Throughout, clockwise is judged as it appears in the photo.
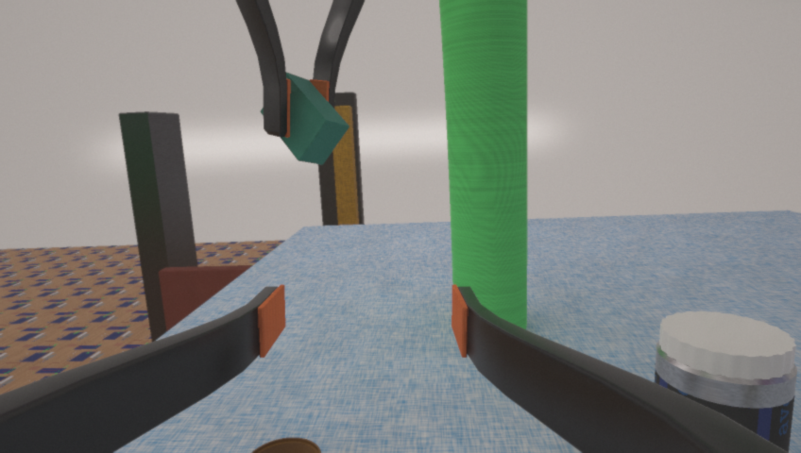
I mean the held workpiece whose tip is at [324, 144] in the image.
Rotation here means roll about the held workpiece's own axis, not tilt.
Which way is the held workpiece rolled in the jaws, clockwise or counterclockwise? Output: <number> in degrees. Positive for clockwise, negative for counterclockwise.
15

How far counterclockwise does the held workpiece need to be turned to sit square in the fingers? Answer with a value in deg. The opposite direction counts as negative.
15
